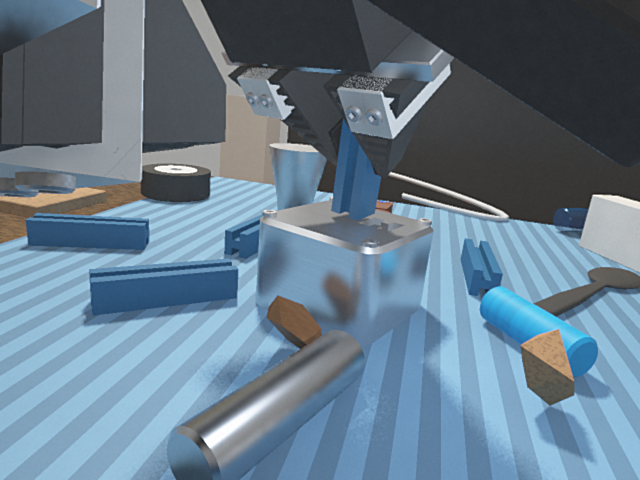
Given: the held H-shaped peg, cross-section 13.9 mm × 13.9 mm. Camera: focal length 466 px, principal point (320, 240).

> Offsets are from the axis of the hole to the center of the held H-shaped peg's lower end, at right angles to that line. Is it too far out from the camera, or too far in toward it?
Too far out from the camera, 4.3 mm.

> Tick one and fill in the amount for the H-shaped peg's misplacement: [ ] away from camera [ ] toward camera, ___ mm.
Away from camera, 4.3 mm

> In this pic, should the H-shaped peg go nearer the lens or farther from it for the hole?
Nearer

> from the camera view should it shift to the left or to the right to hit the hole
to the right

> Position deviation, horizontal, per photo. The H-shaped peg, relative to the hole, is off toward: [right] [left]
Left

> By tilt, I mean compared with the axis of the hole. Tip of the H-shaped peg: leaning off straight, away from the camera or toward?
Away

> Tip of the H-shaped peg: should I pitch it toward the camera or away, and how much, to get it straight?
Toward, 7°

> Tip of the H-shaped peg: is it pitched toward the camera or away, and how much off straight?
Away, 7°

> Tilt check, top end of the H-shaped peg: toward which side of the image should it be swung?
Left

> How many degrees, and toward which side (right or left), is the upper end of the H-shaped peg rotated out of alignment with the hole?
2° to the right

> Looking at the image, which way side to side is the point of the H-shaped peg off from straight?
Left
